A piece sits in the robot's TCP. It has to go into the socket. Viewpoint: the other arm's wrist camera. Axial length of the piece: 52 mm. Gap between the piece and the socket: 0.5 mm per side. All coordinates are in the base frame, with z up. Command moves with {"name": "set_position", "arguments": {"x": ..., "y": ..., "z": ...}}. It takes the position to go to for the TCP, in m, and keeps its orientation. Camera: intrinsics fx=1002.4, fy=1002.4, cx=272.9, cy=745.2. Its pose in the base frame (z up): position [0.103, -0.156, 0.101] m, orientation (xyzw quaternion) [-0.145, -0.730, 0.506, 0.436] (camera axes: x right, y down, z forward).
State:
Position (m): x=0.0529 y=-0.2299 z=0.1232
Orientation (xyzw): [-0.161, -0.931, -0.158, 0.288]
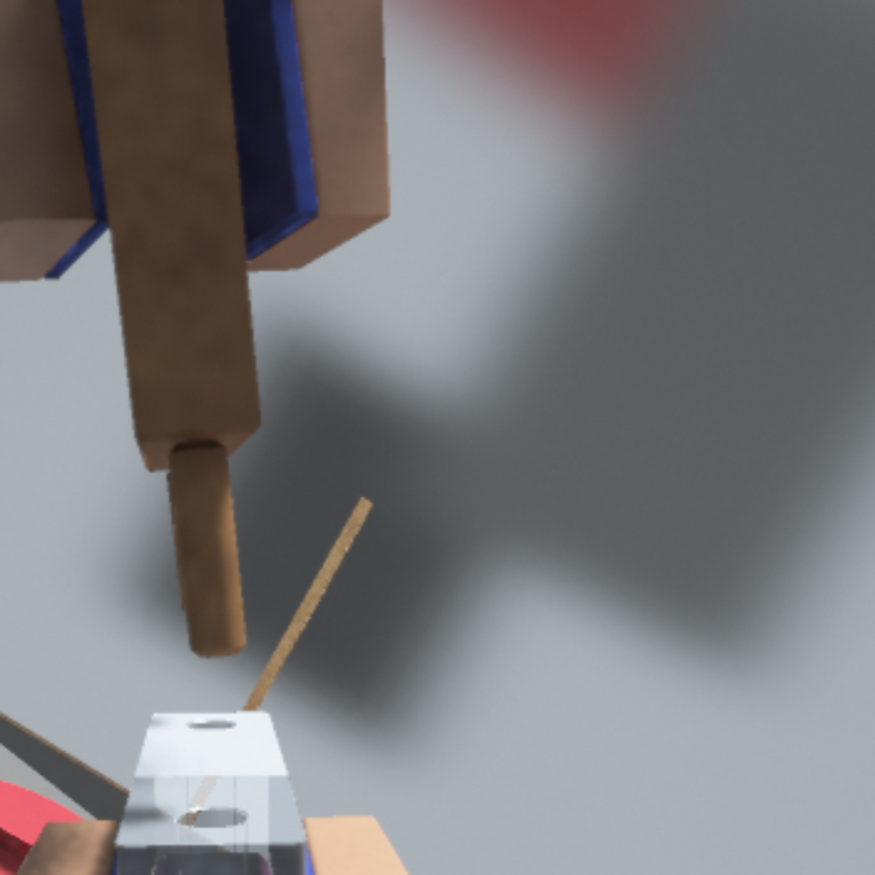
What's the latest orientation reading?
[-0.161, -0.931, -0.158, 0.288]
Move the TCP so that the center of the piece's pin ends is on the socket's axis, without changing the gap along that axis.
{"name": "set_position", "arguments": {"x": 0.0549, "y": -0.2276, "z": 0.1231}}
